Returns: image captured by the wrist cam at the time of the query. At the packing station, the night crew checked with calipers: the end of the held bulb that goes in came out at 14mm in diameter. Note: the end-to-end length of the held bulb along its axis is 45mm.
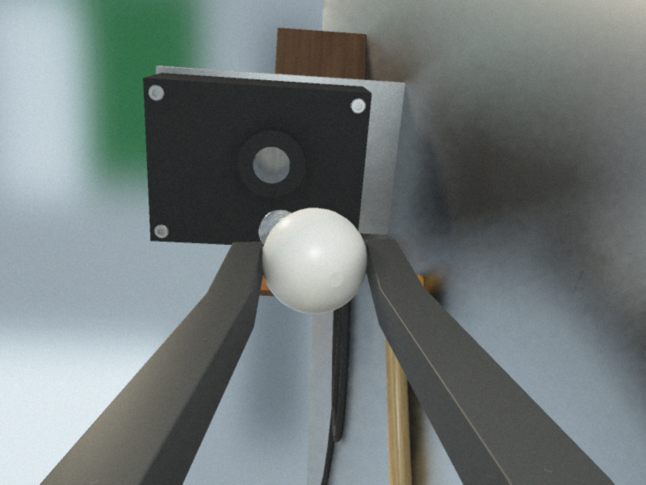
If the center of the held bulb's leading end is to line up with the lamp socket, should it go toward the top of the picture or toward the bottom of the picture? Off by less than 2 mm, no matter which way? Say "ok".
Up
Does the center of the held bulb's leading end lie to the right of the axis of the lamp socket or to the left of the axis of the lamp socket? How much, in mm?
5 mm right
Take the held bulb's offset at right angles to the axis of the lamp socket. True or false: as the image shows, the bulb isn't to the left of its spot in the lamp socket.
True
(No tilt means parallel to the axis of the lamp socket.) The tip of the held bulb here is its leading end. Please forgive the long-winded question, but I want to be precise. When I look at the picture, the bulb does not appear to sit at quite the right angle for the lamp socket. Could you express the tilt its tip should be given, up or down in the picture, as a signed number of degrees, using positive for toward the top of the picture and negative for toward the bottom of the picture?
+2.1°
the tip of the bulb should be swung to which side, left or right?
right
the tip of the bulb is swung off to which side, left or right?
left
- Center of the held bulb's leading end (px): (278, 229)
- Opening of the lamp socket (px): (271, 165)
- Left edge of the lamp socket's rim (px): (253, 165)
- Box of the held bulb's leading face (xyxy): [258, 209, 297, 249]
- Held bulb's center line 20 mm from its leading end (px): (300, 248)
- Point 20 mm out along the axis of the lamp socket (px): (269, 176)
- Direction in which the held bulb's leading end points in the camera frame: [-0.38, -0.30, 0.88]
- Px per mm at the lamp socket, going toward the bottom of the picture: 2.4
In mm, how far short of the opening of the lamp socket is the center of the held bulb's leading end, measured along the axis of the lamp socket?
Can't tell exactly from nearly end-on: about 41 to 65 mm. A side view would help.
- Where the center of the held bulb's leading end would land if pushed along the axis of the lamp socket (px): (282, 183)
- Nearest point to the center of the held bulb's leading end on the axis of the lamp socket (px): (263, 206)
